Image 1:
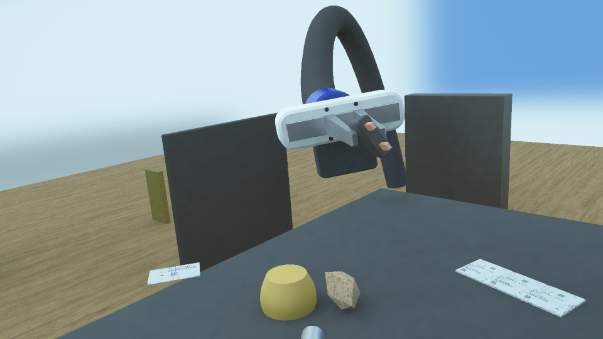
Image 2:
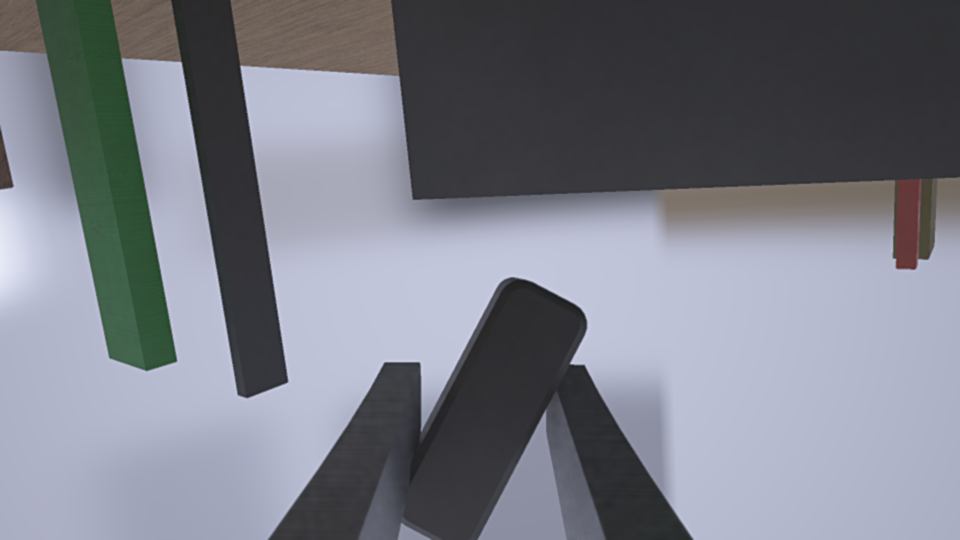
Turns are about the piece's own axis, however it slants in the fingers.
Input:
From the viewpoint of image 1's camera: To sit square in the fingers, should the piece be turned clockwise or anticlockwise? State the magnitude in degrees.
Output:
27° clockwise

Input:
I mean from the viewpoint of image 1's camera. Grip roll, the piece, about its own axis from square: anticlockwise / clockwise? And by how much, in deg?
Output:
27° anticlockwise
